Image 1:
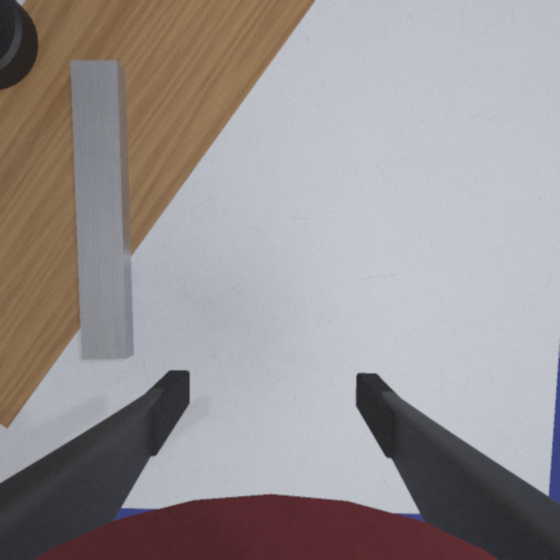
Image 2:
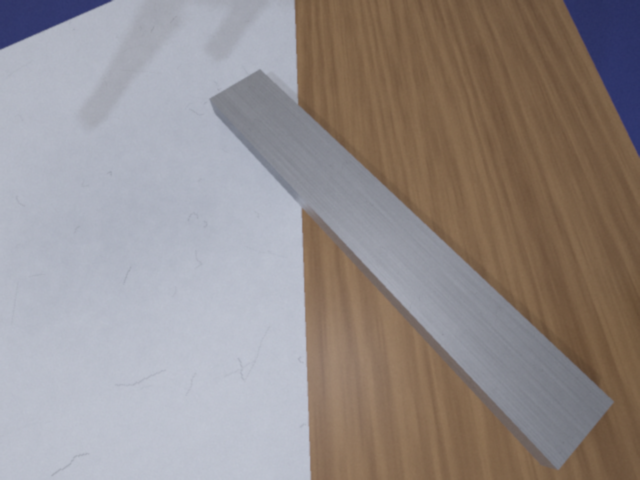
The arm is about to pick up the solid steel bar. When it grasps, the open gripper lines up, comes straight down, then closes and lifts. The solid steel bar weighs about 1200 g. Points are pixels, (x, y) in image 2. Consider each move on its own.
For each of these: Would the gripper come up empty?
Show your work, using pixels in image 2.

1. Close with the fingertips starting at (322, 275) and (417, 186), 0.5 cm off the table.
Way in: clear.
The fingers overlap it by 0.8 cm from their tips.
Width at the pads: 4.2 cm
Once gripped, the pads press on it about 5° from head-on.
Weight: about 1200 g
Center of mass: (372, 227), 0.1 cm horizontally from the middle of where it's gripped
The pads can hold that.
Answer: No.

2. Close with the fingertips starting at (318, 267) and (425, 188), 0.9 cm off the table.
Way in: clear.
The fingers overlap it by 0.5 cm from their tips.
Width at the pads: 4.1 cm
Once gripped, the pads press on it head-on.
Weight: about 1200 g
Center of mass: (372, 227), 0.1 cm horizontally from the middle of where it's gripped
The pads can hold that.
Answer: No.

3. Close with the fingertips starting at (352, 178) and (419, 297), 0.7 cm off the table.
Way in: a finger hits the solid steel bar at (417, 318).
Answer: Yes.

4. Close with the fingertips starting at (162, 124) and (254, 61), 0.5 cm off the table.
Way in: clear.
Between the pads: nothing. They close 0.6 cm to the side of it.
Answer: Yes.

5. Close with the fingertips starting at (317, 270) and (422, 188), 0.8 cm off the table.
Way in: clear.
The fingers overlap it by 0.6 cm from their tips.
Width at the pads: 4.1 cm
Once gripped, the pads press on it head-on.
Weight: about 1200 g
Center of mass: (372, 227), 0.1 cm horizontally from the middle of where it's gripped
The pads can hold that.
Answer: No.

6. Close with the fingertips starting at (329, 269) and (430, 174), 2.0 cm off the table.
Way in: clear.
Between the pads: nothing. They close 0.7 cm short of it.
Answer: Yes.
